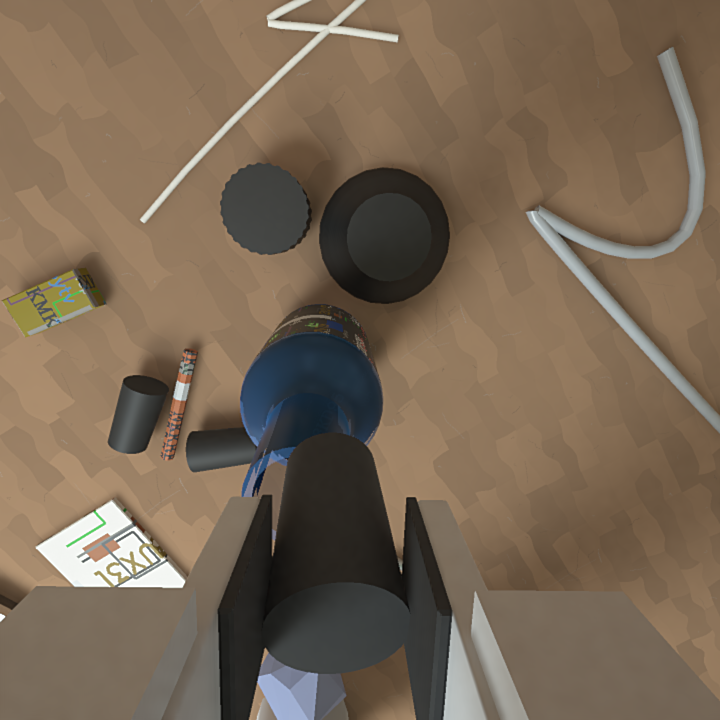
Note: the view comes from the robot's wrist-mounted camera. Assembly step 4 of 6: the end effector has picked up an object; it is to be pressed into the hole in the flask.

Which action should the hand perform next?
Swing the object's back end 4 degrees left and 11 degrees to the near side, pivoting on its leading end. Shift the object 7 mm left and 11 mm to the far side. Then slide it straight in.
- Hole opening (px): [297, 497]
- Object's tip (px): [331, 468]
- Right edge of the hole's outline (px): [342, 500]
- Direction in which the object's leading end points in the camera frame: [-0.09, -0.45, 0.89]
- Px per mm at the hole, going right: 4.1
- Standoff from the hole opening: 5 mm
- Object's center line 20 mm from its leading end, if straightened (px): [329, 524]
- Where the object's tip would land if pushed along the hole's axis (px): [331, 457]
